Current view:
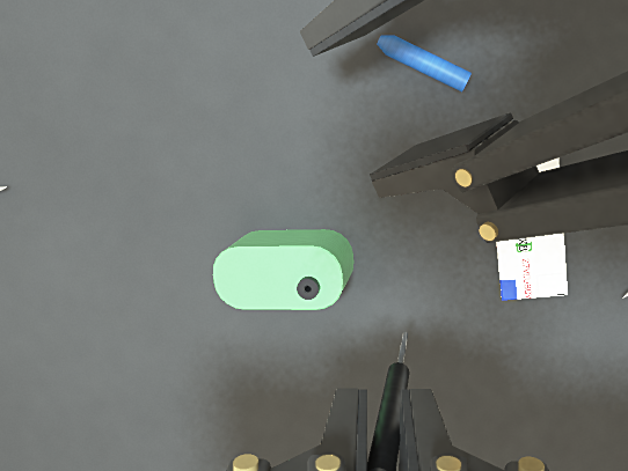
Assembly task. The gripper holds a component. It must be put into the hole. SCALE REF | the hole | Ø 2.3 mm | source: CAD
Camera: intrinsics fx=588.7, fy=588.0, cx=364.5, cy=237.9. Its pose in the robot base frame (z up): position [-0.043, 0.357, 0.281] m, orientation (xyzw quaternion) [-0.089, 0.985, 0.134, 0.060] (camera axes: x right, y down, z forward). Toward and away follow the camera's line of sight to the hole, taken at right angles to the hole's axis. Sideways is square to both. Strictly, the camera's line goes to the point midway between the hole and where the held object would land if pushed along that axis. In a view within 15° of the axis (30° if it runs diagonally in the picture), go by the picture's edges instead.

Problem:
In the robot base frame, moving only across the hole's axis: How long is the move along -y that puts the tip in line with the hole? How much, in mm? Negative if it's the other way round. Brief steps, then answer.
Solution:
Move right ≈ -38.1 mm, along [-0.98, 0.21, 0.00]
Move to the far side ≈ 0.2 mm, along [0.21, 0.98, 0.00]
y: -38.1 × 0.21 + 0.2 × 0.98 = -7.8 mm
So: 7.8
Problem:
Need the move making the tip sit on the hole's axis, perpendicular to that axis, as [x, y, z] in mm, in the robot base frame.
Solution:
[37.3, -7.8, 0.0]
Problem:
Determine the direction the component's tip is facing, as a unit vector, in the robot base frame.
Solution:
[0.00, 0.05, -1.00]
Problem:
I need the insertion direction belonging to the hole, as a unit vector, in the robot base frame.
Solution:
[0.00, 0.00, -1.00]
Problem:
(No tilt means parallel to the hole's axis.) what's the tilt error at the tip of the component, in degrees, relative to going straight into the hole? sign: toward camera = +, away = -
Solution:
-3°
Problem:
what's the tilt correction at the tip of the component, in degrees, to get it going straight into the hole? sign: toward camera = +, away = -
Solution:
+3°
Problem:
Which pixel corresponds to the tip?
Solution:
[405, 331]
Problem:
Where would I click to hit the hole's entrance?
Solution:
[307, 289]
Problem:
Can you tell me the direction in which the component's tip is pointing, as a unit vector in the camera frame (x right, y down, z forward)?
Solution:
[0.13, -0.21, 0.97]
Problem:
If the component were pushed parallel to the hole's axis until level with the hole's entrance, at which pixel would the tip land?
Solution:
[406, 330]
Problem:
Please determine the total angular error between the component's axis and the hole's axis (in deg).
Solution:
3 degrees
